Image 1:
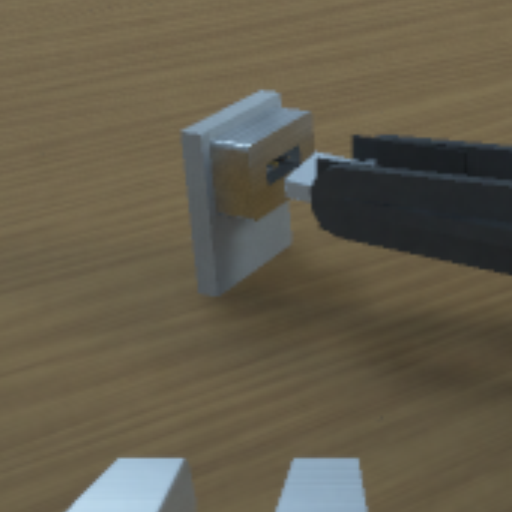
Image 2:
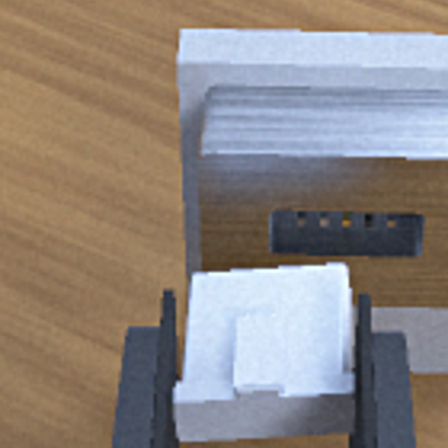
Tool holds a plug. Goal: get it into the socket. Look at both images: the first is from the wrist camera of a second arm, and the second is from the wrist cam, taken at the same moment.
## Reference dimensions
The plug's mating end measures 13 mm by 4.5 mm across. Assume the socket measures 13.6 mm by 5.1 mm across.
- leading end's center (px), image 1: (300, 174)
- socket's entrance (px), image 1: (283, 164)
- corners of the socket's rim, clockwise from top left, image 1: (265, 164), (299, 143), (301, 165), (267, 186)
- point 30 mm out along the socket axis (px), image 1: (406, 183)
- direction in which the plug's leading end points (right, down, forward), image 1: [-0.92, -0.19, 0.34]
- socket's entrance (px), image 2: (345, 234)
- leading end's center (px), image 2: (271, 284)
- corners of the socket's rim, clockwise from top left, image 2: (268, 209), (425, 213), (421, 258), (268, 254)
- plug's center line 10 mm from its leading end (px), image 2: (266, 375)
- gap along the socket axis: 8 mm
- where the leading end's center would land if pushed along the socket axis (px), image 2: (274, 221)
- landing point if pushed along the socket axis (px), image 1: (267, 169)
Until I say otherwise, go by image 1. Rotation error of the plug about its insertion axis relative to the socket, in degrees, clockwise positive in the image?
-8
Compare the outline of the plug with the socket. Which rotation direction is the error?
Counterclockwise
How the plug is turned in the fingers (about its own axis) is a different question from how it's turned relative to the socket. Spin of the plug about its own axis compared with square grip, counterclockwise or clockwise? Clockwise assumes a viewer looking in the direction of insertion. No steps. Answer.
counterclockwise
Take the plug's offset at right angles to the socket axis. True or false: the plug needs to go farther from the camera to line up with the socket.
True
